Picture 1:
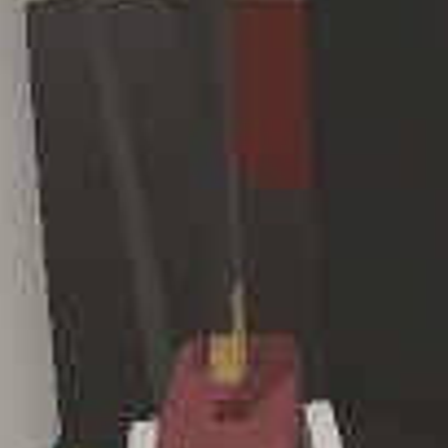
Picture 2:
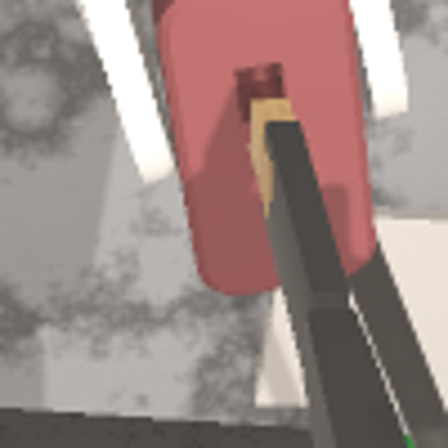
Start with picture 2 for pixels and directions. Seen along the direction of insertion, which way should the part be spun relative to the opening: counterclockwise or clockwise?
It should be spun counterclockwise.
